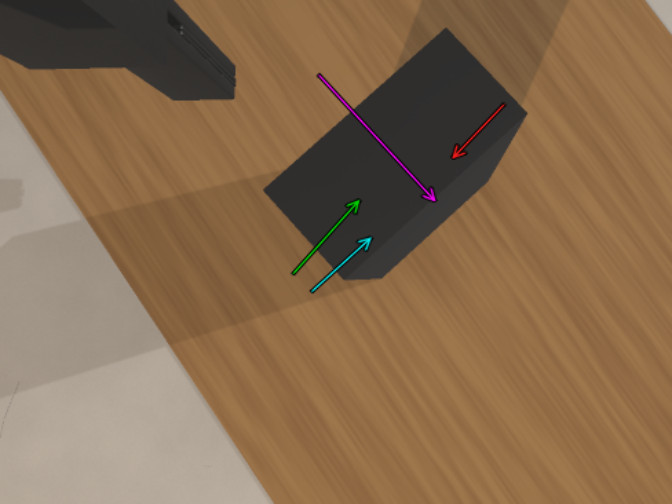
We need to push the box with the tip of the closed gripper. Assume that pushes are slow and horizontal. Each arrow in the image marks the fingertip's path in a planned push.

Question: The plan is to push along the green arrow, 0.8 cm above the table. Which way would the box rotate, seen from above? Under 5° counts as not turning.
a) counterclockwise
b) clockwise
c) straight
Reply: b
